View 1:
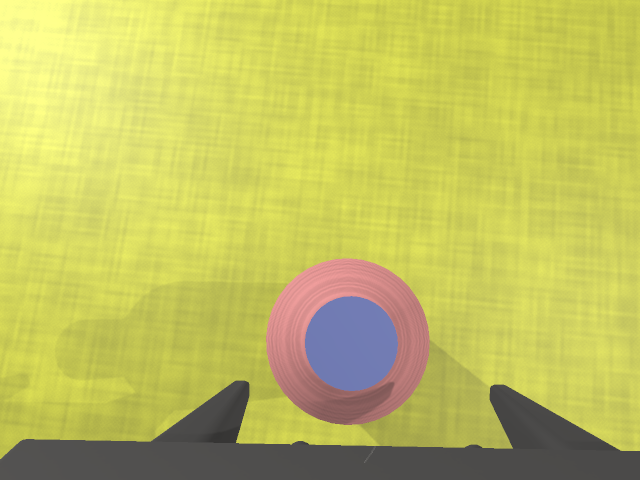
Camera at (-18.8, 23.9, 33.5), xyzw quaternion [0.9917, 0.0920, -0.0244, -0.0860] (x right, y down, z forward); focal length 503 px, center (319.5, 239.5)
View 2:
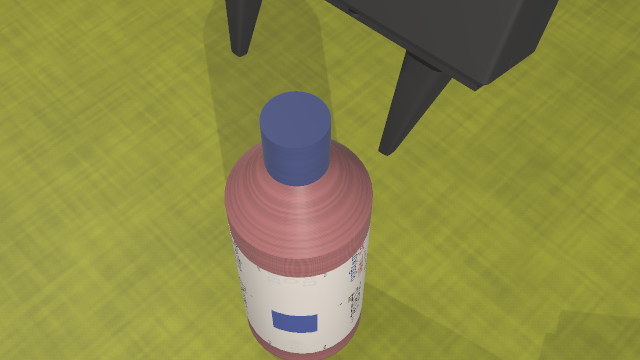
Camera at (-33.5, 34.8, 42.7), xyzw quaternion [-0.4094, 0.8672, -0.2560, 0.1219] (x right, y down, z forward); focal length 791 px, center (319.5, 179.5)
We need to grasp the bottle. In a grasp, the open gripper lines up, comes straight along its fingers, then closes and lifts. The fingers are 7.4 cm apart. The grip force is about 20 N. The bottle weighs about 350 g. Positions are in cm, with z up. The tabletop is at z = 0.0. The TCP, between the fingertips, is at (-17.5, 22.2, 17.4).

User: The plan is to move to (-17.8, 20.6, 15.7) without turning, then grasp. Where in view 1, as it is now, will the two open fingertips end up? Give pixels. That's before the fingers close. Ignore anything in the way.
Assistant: (238, 431) and (458, 435)

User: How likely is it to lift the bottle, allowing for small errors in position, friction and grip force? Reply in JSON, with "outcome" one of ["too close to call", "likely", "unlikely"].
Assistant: {"outcome": "unlikely"}

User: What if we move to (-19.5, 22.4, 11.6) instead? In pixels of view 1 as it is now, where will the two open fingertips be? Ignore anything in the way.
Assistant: (228, 360) and (402, 363)

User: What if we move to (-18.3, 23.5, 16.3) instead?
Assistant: (240, 344) and (462, 347)

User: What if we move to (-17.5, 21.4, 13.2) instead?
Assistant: (263, 399) and (454, 402)

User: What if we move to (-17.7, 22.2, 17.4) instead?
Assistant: (242, 387) and (482, 391)
